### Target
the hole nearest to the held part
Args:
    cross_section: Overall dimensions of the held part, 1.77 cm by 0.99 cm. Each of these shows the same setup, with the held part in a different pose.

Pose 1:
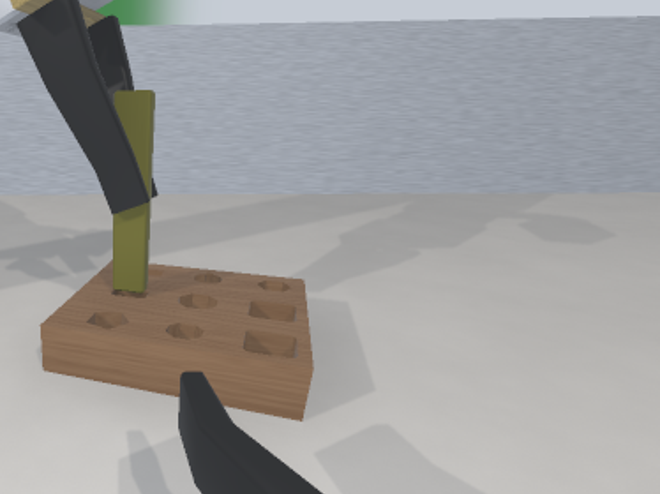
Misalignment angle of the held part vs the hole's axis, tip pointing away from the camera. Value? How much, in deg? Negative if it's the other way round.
0
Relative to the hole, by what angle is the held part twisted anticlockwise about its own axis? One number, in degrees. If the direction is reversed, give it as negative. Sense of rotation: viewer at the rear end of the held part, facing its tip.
0
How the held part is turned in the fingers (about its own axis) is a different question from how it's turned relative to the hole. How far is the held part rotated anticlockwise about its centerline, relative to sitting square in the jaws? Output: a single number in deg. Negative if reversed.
0
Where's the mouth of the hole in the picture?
(130, 292)
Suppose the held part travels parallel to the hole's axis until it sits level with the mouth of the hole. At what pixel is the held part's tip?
(130, 292)

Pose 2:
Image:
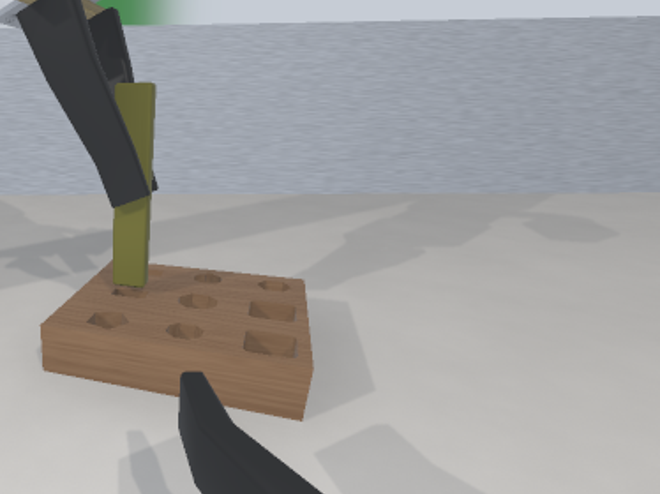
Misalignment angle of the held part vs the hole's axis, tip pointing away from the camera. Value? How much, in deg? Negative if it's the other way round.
0
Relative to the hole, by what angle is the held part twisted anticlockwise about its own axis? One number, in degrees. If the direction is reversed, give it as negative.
0
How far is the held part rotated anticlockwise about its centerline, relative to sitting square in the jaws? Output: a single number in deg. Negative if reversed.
0
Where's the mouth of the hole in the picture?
(130, 292)
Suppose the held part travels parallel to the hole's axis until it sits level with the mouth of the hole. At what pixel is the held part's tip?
(130, 292)
